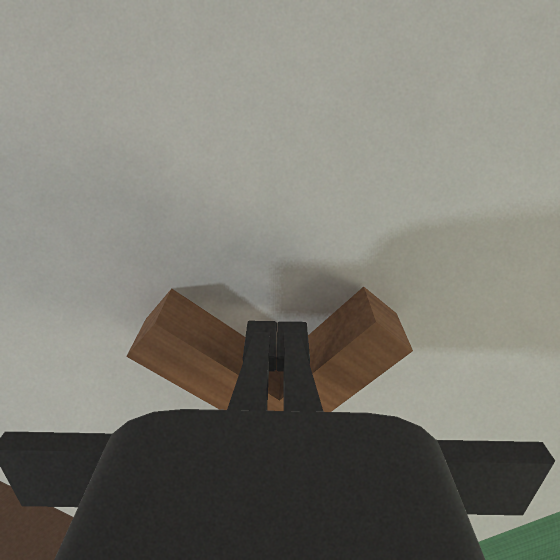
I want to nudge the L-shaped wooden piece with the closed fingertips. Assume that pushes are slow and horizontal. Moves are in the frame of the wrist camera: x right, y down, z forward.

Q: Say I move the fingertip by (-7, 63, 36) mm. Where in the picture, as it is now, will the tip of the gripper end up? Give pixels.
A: (262, 448)

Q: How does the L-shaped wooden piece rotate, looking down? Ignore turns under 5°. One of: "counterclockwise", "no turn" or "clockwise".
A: counterclockwise
